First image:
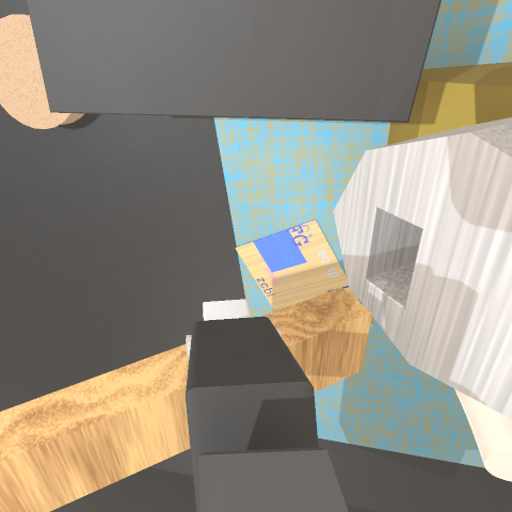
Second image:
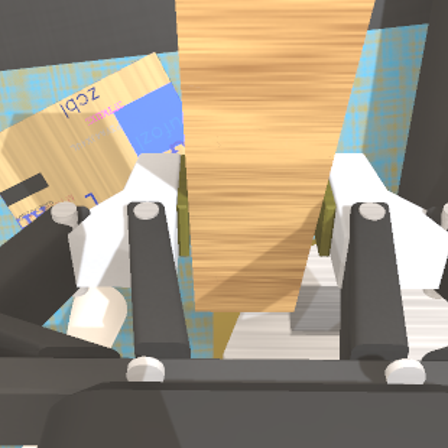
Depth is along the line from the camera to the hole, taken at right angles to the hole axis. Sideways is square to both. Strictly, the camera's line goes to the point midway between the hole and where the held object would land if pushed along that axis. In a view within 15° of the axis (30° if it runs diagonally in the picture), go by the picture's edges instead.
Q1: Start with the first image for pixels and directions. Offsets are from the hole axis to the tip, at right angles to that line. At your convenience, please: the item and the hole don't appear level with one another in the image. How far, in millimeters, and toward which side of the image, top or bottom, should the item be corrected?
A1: Toward the top, 15.5 mm

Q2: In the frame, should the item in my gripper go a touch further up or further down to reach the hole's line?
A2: up

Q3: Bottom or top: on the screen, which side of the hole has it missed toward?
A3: bottom

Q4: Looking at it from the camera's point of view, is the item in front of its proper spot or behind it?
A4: behind
